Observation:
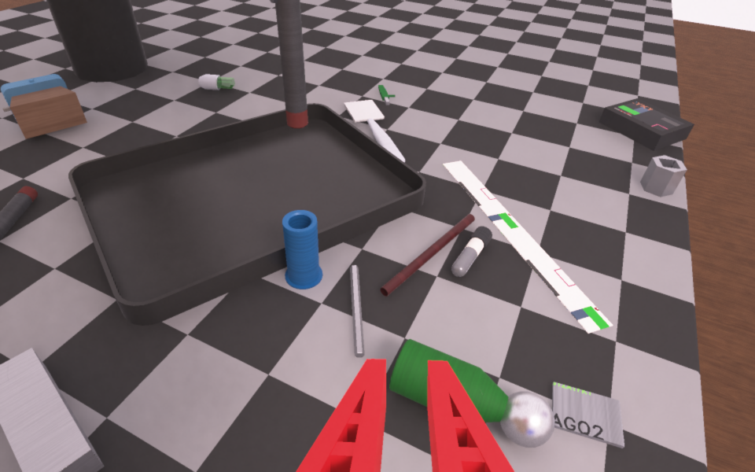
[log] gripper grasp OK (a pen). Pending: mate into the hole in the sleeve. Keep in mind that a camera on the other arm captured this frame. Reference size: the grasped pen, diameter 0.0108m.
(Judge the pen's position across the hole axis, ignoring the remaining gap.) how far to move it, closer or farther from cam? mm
closer, 15 mm
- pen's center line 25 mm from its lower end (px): [293, 77]
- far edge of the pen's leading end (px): [297, 120]
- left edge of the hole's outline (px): [288, 221]
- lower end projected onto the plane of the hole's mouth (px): [303, 204]
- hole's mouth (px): [299, 220]
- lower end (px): [297, 124]
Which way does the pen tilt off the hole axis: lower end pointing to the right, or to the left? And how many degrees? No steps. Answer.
0.7 degrees right
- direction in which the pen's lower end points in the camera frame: [-0.02, 0.75, 0.66]
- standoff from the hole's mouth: 52 mm
